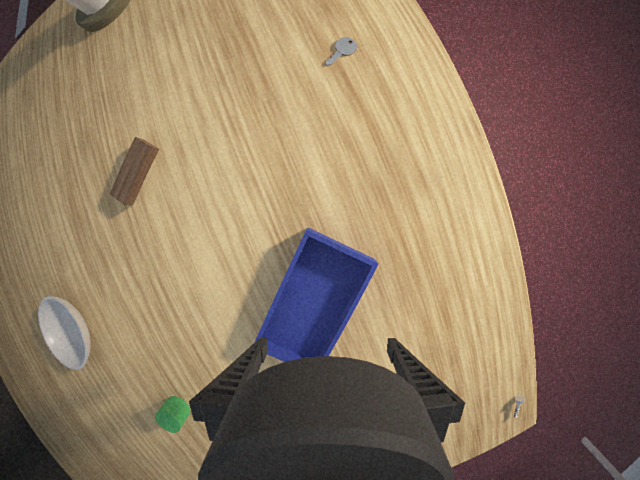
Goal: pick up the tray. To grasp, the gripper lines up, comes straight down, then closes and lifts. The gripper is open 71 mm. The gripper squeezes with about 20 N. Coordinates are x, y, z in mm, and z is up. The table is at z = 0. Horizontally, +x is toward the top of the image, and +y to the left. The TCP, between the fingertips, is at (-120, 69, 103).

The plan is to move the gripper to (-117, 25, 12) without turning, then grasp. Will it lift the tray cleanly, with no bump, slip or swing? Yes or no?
Yes
